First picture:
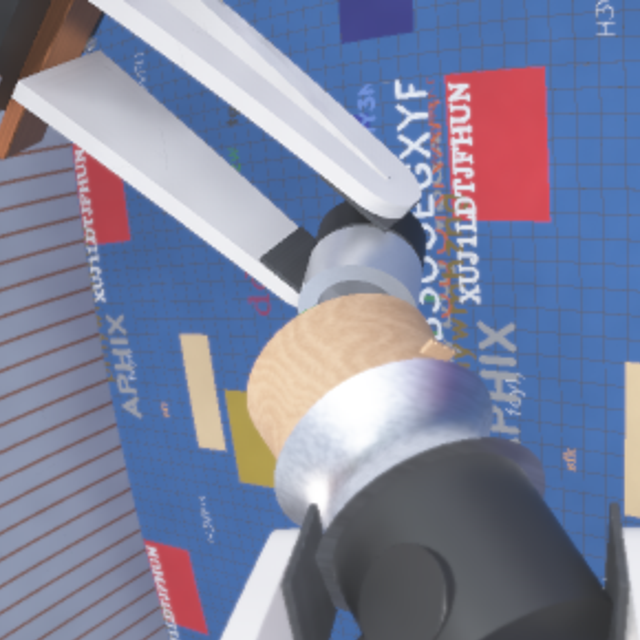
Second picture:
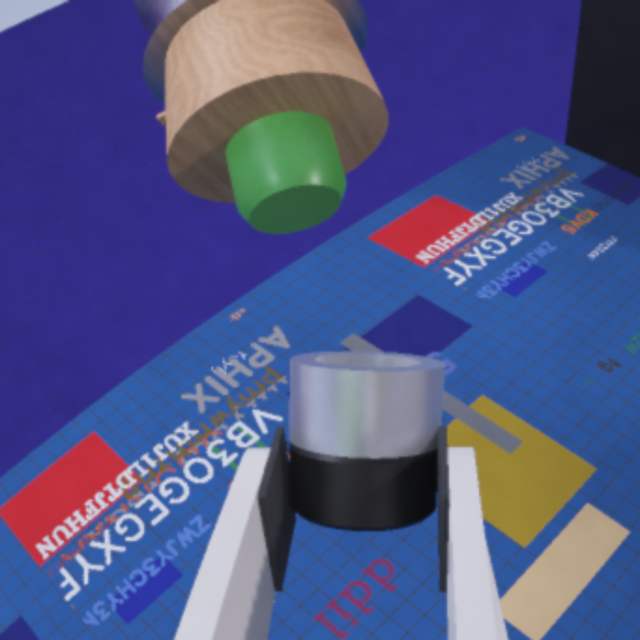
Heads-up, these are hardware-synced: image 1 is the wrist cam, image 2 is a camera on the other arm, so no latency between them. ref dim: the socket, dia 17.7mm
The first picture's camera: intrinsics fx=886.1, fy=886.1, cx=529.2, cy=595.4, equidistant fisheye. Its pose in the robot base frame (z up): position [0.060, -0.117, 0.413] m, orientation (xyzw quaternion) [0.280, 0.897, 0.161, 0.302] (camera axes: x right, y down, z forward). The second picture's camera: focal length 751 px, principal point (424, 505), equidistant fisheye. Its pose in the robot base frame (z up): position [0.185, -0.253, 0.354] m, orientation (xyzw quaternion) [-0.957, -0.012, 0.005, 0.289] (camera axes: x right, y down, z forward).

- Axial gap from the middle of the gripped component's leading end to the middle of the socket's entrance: 24 mm
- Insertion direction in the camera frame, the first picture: [0.01, -0.87, 0.50]
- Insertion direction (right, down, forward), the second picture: [-0.05, 0.95, 0.31]
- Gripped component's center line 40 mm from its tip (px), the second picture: (249, 23)
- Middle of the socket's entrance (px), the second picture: (367, 360)
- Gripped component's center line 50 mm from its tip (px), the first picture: (433, 531)
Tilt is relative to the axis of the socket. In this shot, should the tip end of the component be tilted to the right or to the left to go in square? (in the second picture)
It should be tilted to the left.
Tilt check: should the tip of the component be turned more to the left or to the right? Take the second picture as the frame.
left
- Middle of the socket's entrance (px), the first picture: (357, 311)
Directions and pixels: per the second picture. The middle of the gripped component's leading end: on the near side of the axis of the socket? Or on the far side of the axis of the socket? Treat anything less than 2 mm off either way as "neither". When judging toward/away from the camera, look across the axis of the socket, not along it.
Near side
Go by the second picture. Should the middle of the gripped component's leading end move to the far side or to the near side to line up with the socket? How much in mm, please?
Far side, 10 mm
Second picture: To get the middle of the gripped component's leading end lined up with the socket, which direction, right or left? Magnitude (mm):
Right, 12 mm
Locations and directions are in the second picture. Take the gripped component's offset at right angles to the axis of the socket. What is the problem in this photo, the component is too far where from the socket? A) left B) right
A
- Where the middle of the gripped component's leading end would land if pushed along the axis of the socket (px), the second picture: (290, 366)
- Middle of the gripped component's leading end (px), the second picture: (295, 210)
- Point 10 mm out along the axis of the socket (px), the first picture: (350, 343)
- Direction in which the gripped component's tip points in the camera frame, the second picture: [0.27, 0.96, -0.08]
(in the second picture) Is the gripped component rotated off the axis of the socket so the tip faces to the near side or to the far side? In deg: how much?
Near side, 25 degrees
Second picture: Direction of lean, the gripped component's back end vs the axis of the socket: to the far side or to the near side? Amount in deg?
Far side, 25 degrees
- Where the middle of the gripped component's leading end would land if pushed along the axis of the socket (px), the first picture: (338, 254)
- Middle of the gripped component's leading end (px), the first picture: (319, 335)
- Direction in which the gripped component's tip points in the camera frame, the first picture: [-0.48, -0.76, 0.44]
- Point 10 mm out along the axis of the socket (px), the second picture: (370, 300)
